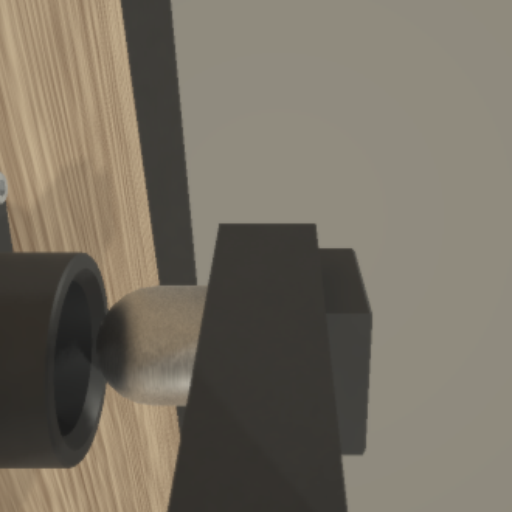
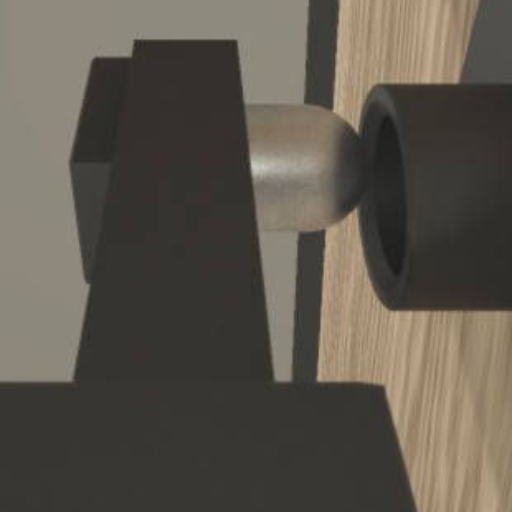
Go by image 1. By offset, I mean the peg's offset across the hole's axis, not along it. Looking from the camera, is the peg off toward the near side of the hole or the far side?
Far side
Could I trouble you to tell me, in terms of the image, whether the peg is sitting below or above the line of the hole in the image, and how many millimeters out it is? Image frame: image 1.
Above, 1.9 mm
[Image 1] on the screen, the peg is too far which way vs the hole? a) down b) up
b
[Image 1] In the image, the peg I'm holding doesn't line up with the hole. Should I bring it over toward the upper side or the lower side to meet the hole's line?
lower
